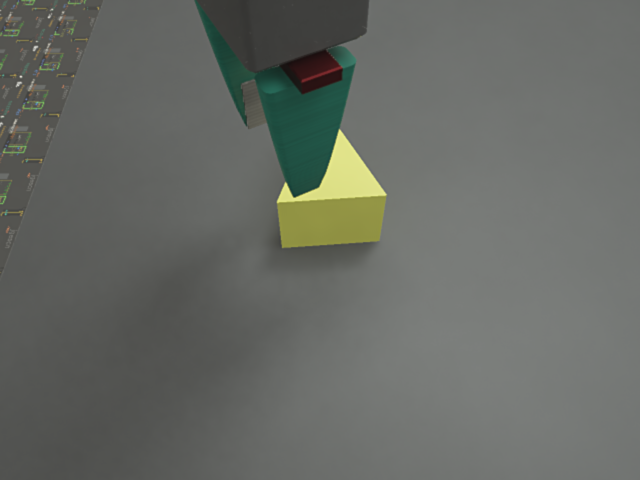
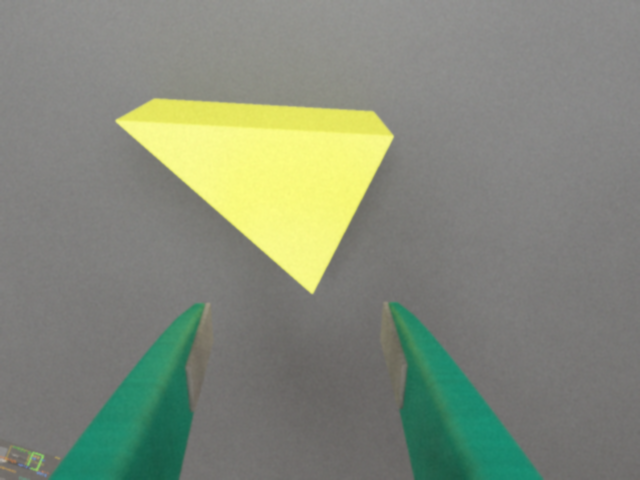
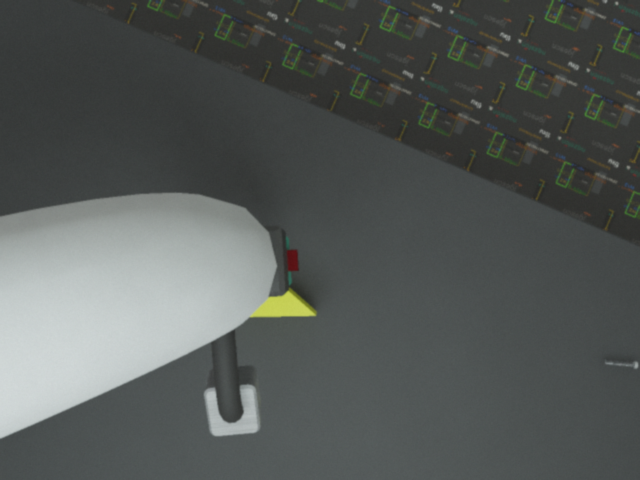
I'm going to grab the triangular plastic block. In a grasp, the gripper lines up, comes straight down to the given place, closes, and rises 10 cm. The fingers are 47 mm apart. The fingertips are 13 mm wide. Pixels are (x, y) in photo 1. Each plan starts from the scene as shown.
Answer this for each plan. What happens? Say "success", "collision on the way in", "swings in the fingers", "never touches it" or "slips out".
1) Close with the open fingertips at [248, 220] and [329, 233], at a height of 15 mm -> collision on the way in
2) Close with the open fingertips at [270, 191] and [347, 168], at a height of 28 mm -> collision on the way in
